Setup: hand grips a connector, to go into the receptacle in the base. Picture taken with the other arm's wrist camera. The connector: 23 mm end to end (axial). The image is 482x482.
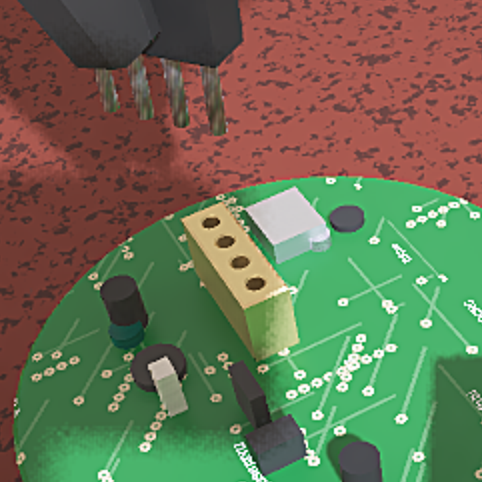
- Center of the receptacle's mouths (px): [232, 250]
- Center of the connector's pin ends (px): [164, 119]
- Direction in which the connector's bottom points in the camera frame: [0.08, 0.66, 0.75]
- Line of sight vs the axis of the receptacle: 50°
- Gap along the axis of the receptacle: 23 mm
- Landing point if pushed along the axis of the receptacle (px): [203, 264]
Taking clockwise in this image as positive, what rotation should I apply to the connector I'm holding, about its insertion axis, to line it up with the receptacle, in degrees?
+37°
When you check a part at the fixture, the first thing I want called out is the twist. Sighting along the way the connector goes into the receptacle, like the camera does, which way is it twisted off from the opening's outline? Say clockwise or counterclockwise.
counterclockwise
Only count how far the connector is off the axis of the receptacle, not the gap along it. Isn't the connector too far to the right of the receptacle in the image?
No
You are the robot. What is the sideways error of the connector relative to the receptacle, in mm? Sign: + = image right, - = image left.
-4 mm
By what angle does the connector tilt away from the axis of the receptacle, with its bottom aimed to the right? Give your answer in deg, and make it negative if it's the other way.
-3
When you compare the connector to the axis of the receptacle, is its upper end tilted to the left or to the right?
Right
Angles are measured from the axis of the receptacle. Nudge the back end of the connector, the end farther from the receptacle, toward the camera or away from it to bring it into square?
Toward the camera
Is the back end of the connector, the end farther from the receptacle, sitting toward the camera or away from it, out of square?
Away from it
